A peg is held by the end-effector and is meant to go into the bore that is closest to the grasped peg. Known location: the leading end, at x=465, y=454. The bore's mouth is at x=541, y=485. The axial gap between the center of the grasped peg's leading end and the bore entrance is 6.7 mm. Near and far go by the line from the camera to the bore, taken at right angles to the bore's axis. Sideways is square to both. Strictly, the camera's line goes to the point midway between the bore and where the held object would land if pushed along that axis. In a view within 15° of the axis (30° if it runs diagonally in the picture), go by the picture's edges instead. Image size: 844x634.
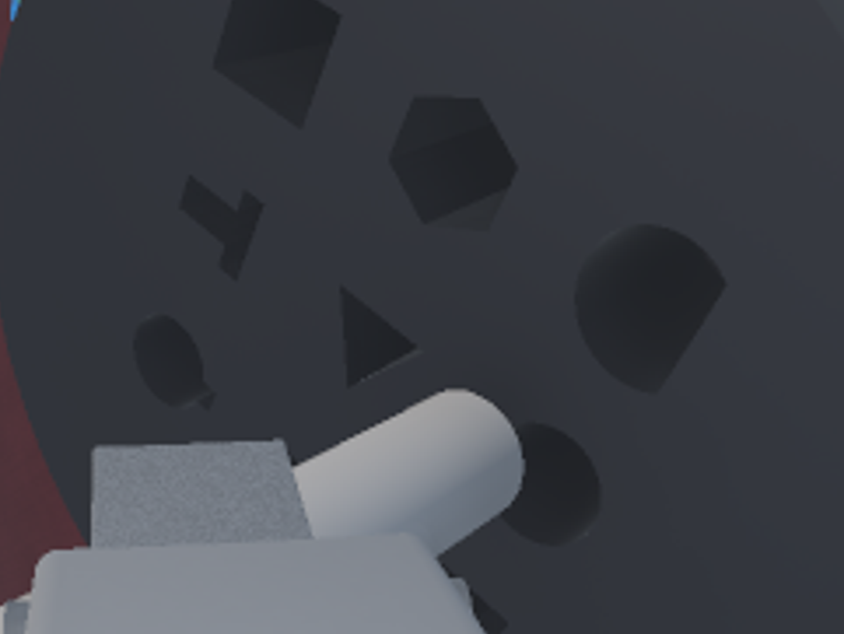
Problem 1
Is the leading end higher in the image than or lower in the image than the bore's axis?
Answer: higher
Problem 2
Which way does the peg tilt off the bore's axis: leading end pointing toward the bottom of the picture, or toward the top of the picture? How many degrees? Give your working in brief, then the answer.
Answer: Leading end at x=465, y=454
20 mm back along its center line: x=369, y=512
If it were straight, that would be at x=373, y=521
The difference has a component of 9.6 px toward the top of the picture
At about 8.62 px/mm, that's 9.6 / 8.62 = 1.1 mm
Its rear end leans asin(1.1 / 20) = 3° that way, so its leading end points toward the bottom of the picture
Final answer: down, 3°
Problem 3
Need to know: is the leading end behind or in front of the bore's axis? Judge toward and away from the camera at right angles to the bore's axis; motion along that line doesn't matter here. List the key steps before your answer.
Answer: Leading end at x=465, y=454, bore at x=541, y=485
Gap along the axis ≈ 6.7 mm
Pushed straight in, it lands at x=492, y=435
Its miss has a component of 7.9 px away from the viewer
Scale that way ≈ 5.99 px/mm
Offset = 7.9 / 5.99 = 1.3 mm
Final answer: behind
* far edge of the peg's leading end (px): x=426, y=487
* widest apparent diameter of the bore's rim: 132 px
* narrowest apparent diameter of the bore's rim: 105 px
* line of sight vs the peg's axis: 40°
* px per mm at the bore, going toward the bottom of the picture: 7.6
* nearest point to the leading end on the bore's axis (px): x=516, y=507
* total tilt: 3°
